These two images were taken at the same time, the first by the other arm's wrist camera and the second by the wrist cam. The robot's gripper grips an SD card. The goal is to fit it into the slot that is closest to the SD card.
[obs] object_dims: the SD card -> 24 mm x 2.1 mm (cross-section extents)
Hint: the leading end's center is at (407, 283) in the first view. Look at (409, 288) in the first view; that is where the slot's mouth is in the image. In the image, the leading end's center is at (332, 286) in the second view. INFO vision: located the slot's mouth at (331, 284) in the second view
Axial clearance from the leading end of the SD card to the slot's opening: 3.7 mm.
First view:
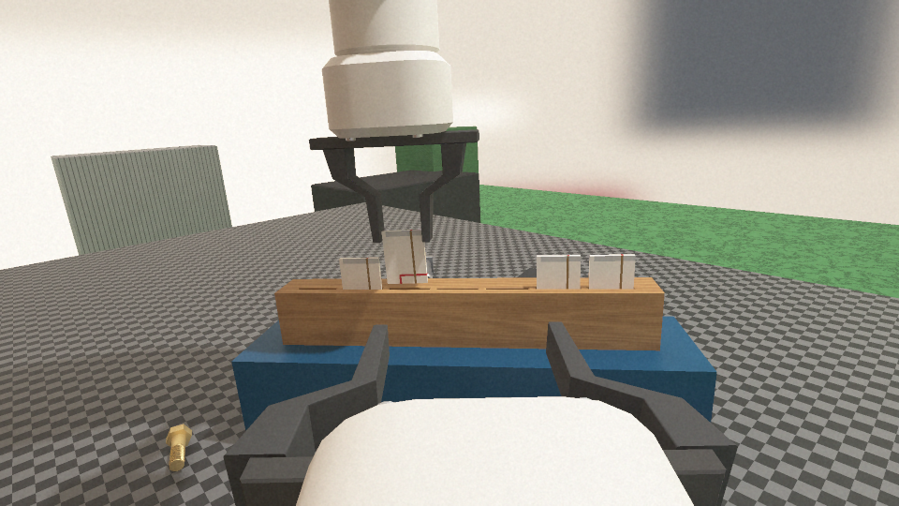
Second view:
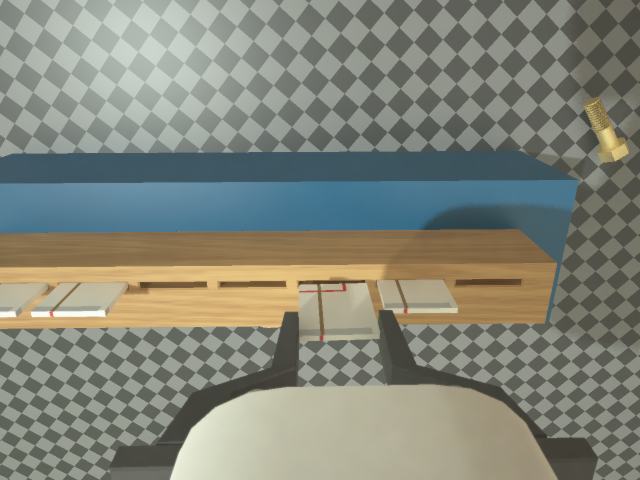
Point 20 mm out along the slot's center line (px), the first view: (406, 256)
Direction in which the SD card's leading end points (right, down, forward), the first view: [0.07, 0.96, 0.27]
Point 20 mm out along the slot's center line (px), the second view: (334, 312)
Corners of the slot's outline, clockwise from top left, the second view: (298, 281), (365, 280), (364, 286), (298, 287)
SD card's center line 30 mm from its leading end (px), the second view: (339, 333)
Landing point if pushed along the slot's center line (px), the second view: (332, 281)
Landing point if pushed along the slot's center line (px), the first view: (408, 289)
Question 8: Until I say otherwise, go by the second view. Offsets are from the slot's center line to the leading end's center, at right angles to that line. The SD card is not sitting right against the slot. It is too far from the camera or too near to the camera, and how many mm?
Too near to the camera, by 1.1 mm.
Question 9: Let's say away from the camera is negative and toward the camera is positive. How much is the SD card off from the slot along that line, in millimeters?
+1.1 mm
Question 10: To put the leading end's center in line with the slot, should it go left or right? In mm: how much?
Left, 0.4 mm
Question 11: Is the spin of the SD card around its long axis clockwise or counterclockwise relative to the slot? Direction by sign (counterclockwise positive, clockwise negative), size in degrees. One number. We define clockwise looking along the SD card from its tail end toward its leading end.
0
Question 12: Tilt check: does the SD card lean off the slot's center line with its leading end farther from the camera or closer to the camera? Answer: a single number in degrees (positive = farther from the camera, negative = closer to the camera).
0
